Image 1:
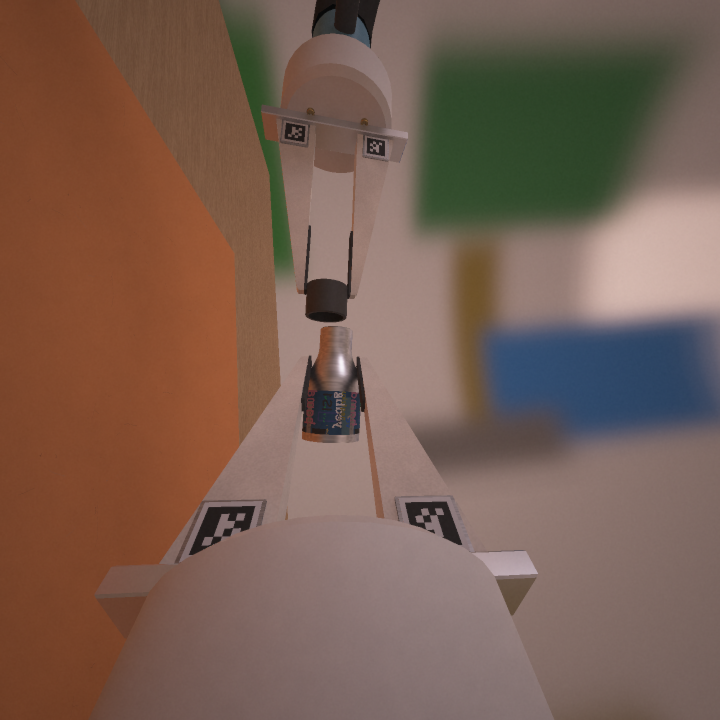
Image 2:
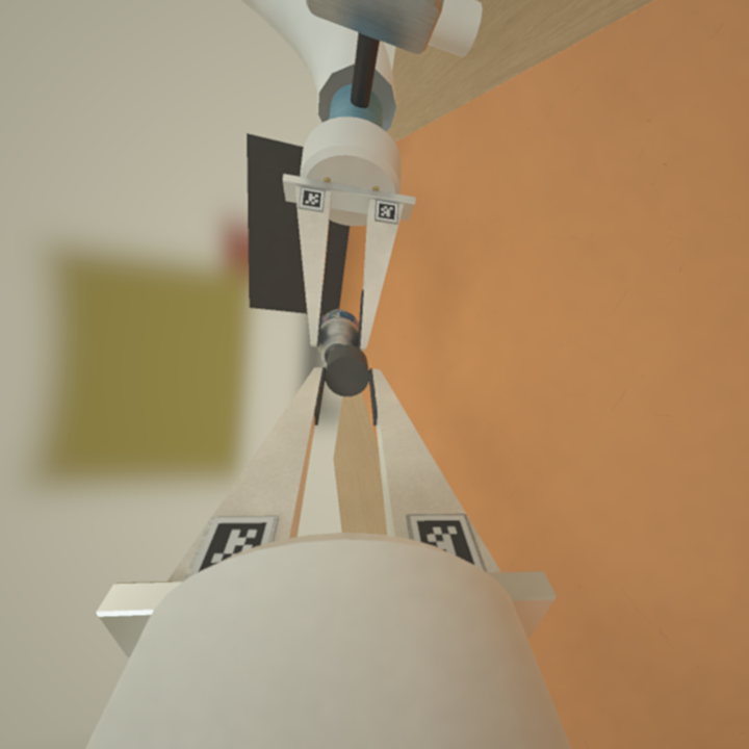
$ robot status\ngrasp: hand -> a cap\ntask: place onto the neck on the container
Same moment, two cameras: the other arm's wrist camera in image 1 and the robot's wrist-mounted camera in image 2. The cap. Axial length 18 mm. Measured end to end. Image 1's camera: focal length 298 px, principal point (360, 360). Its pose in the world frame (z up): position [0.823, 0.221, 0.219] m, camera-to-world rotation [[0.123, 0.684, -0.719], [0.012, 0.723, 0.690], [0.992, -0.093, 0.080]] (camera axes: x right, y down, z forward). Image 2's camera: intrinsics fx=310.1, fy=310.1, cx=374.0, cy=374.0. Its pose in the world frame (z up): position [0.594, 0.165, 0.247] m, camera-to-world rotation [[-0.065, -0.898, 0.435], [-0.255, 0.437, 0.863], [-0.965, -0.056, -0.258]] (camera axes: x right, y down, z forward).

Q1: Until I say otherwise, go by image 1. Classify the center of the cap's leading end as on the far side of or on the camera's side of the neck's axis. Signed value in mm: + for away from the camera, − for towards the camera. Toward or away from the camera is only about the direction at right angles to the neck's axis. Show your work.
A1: Image 1: leading end at (326, 317), neck at (336, 329)
Image 2: leading end at (347, 364), neck at (336, 357)
Let g be the gap along the axis, d the offset away from image 1's camera, and s the offset to the right in image 1
s ≈ -6.5 mm
In image 1 it looks 6.9 mm out along the axis: 0.97 g - 0.23 d = 6.9
In image 2 it looks 3.2 mm out along the axis: 0.36 g + 0.93 d + 0.04 s = 3.2
Solving: g = 7.3 mm, d = 0.9 mm
=> 0.9
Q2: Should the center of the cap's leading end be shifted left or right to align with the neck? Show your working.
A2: Leading end at (326, 317), neck at (336, 329)
Gap along the axis ≈ 7.3 mm
Pushed straight on, it lands at (325, 329)
Its miss has a component of 11.4 px left
Scale that way ≈ 1.75 px/mm
Offset = 11.4 / 1.75 = 6.5 mm
=> right
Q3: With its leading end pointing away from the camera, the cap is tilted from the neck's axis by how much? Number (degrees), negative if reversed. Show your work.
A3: Leading end at (326, 317)
10 mm back along its center line: (326, 300)
If it were straight, that would be at (327, 300)
The difference has a component of 0.1 px away from the camera
At about 0.55 px/mm, that's 0.1 / 0.55 = 0.2 mm
Its back end leans asin(0.2 / 10) = 1° that way, so its leading end points towards the camera
=> -1
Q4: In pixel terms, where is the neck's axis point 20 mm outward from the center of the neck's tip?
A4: (338, 296)
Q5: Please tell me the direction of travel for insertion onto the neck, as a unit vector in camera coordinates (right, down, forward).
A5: [-0.04, 0.99, -0.13]
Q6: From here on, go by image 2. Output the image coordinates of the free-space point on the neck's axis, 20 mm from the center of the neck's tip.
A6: (335, 370)
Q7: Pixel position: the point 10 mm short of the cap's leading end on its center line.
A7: (347, 371)
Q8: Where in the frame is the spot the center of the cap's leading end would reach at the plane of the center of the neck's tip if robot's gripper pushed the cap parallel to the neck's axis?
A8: (347, 359)
